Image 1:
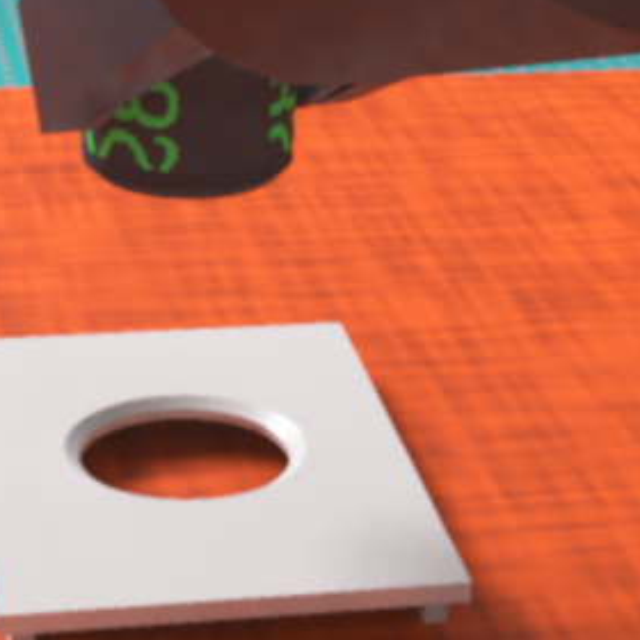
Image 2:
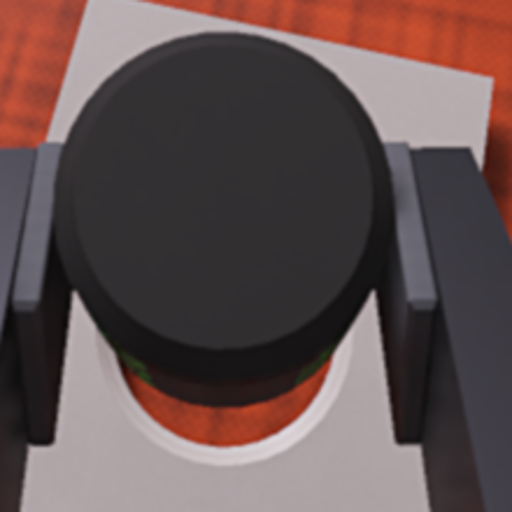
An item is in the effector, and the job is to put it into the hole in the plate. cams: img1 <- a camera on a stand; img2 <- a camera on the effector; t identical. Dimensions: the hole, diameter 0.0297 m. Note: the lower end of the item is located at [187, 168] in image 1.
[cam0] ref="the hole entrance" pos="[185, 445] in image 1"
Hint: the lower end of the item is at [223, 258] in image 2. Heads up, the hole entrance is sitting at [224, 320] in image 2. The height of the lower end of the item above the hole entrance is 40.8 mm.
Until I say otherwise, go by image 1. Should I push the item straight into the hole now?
Yes. It's lined up and straight, so push it straight in.
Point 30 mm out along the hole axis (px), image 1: [188, 244]
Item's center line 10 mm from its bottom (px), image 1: [188, 97]
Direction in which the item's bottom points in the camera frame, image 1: [-0.04, 0.93, 0.37]
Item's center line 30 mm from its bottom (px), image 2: [223, 188]
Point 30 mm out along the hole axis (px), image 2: [224, 280]
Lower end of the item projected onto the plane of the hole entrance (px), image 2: [224, 316]
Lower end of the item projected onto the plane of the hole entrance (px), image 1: [184, 443]
